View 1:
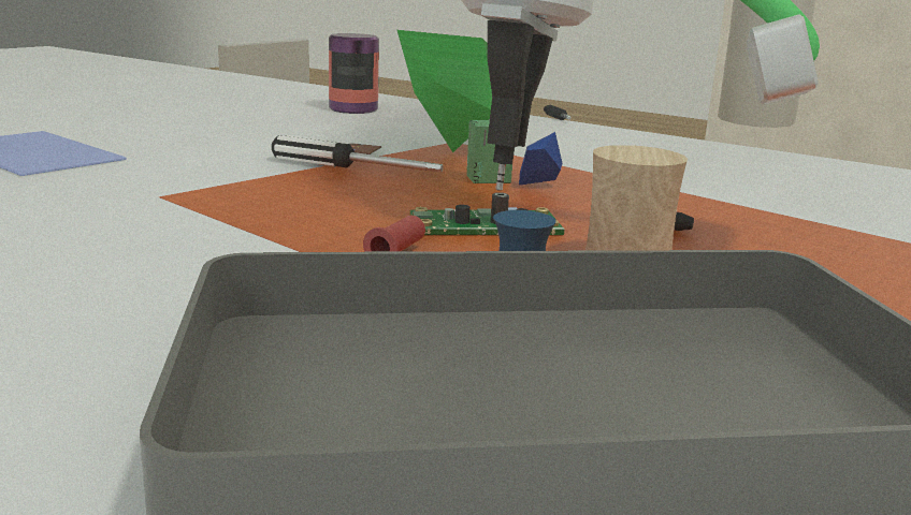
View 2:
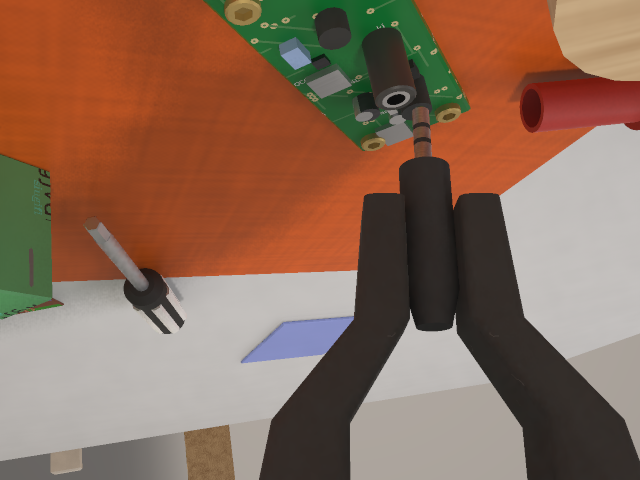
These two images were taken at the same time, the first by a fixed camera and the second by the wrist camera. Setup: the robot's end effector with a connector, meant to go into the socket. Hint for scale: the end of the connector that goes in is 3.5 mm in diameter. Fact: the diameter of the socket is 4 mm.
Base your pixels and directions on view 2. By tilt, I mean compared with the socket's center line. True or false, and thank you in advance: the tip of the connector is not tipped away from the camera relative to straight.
False
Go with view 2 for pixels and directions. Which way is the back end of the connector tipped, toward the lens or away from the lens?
Toward the lens
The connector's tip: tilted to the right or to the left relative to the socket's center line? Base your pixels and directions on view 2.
right
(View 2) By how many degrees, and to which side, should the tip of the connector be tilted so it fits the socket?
9° to the left
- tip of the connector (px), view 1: (498, 190)
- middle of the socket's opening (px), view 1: (500, 194)
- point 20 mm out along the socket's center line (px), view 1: (503, 156)
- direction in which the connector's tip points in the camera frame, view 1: [-0.13, 0.98, 0.18]
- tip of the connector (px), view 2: (420, 109)
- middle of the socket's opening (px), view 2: (396, 99)
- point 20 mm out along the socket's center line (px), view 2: (417, 184)
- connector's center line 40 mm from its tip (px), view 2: (432, 294)
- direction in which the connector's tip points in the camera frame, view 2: [0.00, -0.93, 0.38]
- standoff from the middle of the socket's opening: 3.3 mm
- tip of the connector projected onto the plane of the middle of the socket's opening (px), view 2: (416, 96)
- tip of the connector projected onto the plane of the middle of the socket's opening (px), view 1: (498, 196)
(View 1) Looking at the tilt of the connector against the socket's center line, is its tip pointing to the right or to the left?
left
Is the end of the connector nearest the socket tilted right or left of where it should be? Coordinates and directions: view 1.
left
